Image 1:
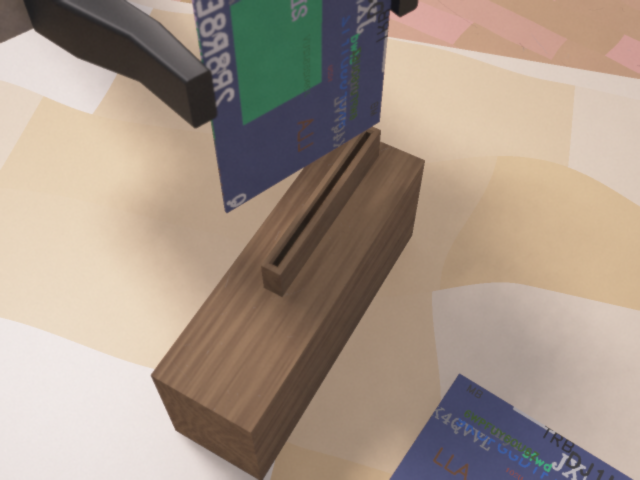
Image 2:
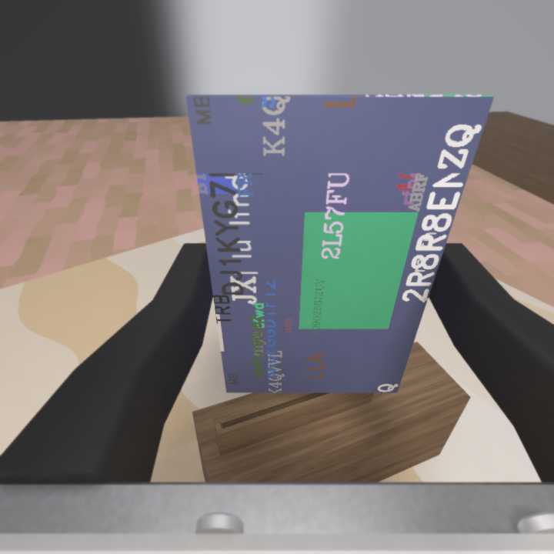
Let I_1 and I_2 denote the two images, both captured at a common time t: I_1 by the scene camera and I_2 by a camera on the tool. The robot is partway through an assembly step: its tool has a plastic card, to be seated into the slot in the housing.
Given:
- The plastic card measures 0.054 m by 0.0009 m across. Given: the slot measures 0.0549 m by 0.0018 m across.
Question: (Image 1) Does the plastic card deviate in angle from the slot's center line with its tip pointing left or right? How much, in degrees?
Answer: 0°

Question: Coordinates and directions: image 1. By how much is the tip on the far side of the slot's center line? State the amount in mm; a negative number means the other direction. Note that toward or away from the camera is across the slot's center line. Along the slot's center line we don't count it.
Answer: +2.2

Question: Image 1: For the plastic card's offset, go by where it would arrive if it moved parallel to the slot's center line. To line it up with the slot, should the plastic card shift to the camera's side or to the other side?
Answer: the camera's side

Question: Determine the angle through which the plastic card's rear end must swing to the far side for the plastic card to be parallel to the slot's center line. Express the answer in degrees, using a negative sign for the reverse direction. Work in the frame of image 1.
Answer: -2

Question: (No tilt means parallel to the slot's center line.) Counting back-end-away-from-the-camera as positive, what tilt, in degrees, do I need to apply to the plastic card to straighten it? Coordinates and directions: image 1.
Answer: -2 degrees

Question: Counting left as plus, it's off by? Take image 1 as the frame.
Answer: 5.2 mm

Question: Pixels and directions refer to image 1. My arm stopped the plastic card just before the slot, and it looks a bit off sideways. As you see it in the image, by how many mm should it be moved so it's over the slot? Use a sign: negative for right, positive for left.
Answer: -5.2 mm

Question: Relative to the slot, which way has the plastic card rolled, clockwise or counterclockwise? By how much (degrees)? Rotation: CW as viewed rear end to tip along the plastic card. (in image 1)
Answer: 22° clockwise

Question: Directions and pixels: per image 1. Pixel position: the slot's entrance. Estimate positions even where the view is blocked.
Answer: [324, 193]

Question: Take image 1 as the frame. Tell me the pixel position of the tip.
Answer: [305, 165]

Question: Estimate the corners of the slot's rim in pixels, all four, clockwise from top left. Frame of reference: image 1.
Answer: [365, 131], [370, 133], [278, 264], [272, 261]

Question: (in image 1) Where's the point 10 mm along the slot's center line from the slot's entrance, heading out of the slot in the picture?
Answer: [324, 172]

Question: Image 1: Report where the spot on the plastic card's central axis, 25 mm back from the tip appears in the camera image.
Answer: [304, 100]

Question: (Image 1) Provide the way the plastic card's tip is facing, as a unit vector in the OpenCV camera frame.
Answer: [0.01, 0.58, 0.82]

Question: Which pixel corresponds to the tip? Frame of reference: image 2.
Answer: [311, 392]

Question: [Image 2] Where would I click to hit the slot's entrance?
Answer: [299, 398]

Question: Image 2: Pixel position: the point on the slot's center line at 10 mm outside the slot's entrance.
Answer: [301, 380]

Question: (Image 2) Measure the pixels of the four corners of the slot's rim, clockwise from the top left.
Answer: [223, 421], [365, 375], [367, 378], [224, 426]

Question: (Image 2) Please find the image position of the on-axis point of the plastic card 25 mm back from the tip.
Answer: [316, 337]

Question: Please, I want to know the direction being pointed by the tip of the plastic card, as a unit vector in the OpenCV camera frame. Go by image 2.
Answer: [0.00, 0.80, 0.60]

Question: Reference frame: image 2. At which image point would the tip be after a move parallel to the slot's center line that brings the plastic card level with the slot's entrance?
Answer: [309, 411]

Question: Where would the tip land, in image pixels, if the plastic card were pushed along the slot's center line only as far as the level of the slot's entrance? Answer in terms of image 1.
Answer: [306, 188]

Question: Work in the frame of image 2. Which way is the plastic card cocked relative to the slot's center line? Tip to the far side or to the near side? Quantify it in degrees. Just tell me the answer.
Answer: 2° to the far side

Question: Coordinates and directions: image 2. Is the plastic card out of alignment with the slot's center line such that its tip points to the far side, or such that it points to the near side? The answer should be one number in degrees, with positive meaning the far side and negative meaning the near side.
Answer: +2
